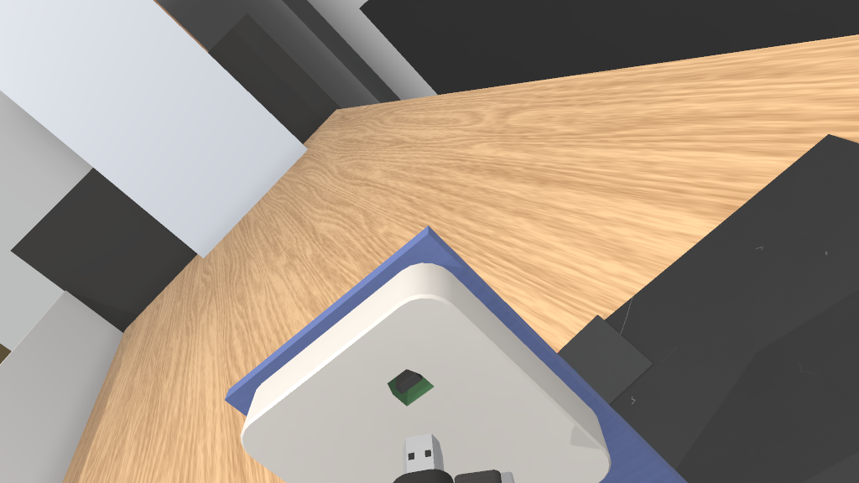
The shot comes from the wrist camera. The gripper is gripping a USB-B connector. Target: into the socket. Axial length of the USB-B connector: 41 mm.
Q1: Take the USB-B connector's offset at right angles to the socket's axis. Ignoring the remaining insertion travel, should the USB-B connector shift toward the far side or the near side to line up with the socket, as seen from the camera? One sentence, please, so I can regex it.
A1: It should shift toward the near side.

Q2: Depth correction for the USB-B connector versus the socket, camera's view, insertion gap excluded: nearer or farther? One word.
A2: nearer

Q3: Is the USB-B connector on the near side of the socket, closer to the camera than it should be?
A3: No

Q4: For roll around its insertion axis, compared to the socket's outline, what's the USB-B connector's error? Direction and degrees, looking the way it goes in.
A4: Clockwise 32°

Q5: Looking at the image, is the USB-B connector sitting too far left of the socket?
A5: No

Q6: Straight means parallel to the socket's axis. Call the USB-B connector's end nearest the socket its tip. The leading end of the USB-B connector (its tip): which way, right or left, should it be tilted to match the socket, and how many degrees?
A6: Right, 3°
